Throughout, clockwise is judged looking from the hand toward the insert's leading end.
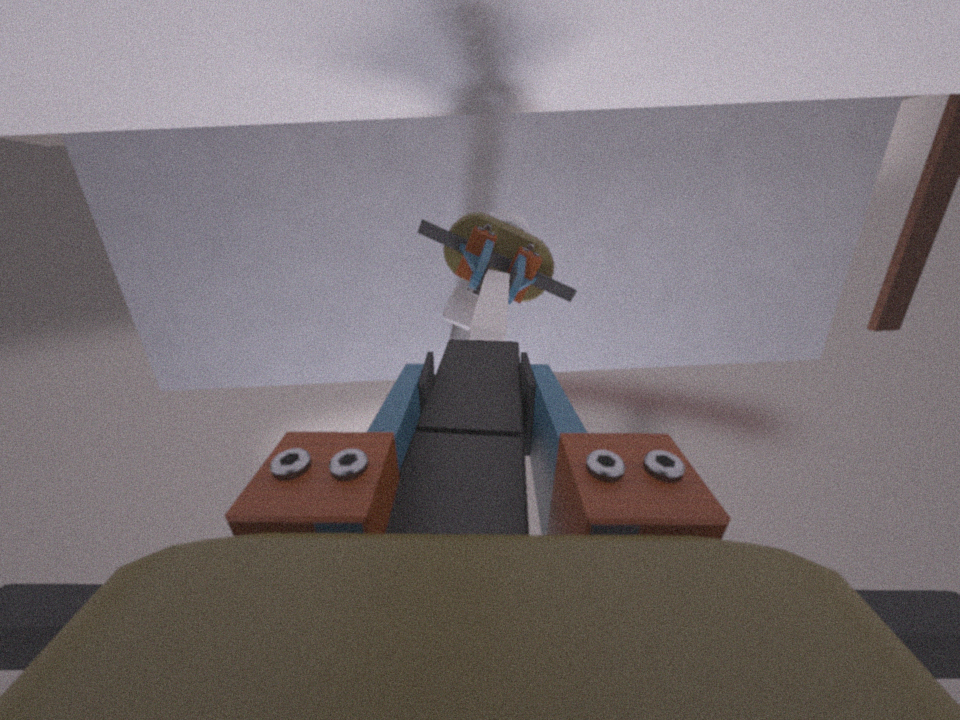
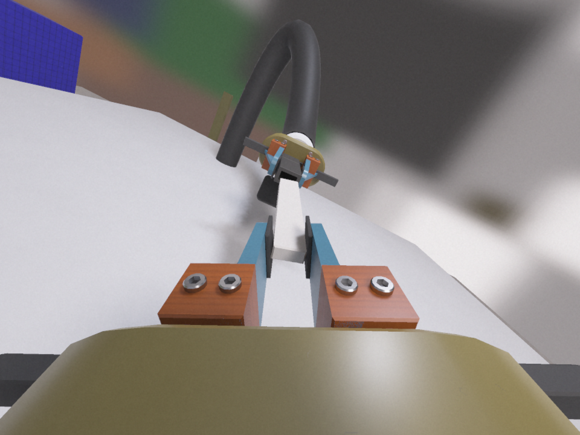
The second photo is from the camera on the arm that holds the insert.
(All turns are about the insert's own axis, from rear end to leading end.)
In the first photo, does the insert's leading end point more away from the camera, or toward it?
Toward

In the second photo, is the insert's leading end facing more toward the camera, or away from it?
Away

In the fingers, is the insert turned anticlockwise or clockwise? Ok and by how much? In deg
12 deg clockwise

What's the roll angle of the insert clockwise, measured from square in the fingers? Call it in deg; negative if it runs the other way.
12
